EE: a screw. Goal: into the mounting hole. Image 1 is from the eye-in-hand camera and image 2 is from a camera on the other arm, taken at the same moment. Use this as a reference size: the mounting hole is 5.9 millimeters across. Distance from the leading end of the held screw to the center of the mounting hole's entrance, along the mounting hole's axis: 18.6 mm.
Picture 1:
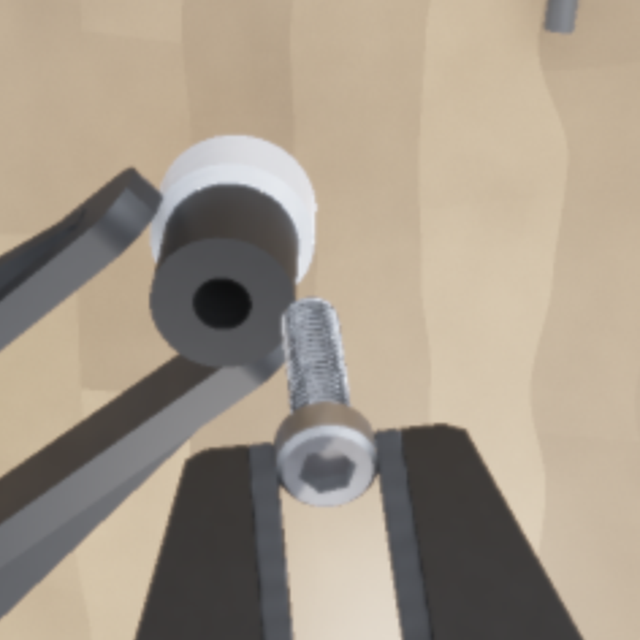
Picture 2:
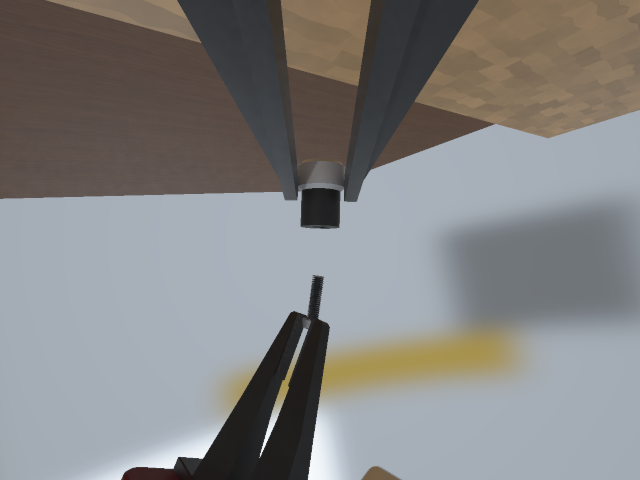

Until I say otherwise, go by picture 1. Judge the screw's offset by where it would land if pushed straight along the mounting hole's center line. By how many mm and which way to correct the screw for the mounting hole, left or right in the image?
8.2 mm left

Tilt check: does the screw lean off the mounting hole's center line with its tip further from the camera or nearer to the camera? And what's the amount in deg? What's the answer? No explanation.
4 degrees nearer

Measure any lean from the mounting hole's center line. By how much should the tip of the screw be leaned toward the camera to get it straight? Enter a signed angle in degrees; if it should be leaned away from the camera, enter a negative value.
-4°

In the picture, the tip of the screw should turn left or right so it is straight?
right

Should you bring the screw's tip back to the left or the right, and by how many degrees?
The right, 5°

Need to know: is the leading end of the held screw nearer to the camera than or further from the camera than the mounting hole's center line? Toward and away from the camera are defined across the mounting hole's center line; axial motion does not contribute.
nearer
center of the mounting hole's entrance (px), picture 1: (222, 304)
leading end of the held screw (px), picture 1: (310, 319)
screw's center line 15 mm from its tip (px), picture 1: (322, 423)
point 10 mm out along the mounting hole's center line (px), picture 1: (214, 354)
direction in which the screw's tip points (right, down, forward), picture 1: [0.01, -0.52, 0.85]
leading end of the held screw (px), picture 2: (318, 275)
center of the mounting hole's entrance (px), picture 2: (320, 227)
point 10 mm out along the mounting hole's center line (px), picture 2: (319, 254)
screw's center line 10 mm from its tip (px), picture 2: (315, 300)
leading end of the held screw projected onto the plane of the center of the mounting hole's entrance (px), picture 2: (319, 229)
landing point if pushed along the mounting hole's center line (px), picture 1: (314, 227)

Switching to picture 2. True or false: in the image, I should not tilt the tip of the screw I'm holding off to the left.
False

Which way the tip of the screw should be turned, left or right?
It should be turned to the left.
